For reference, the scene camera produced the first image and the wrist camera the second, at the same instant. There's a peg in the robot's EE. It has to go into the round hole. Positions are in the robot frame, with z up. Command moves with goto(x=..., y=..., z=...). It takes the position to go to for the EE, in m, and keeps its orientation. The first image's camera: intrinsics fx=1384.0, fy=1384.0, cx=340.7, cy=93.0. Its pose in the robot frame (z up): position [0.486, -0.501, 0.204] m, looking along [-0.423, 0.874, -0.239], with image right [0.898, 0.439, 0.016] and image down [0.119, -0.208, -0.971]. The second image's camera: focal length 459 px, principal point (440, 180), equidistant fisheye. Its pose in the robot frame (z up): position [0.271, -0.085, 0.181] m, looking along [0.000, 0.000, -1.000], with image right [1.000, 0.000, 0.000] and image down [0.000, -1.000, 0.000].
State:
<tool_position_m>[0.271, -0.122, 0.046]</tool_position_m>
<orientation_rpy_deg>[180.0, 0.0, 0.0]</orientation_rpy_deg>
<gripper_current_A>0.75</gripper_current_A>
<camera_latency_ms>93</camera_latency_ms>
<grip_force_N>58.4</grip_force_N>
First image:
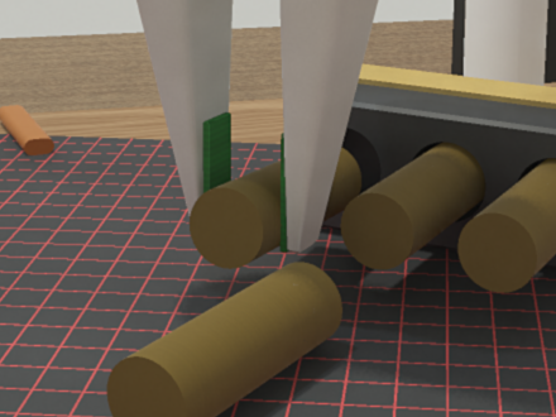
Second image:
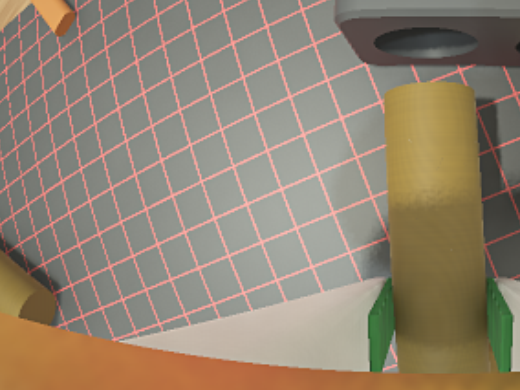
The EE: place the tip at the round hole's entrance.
goto(x=0.270, y=-0.107, z=0.047)
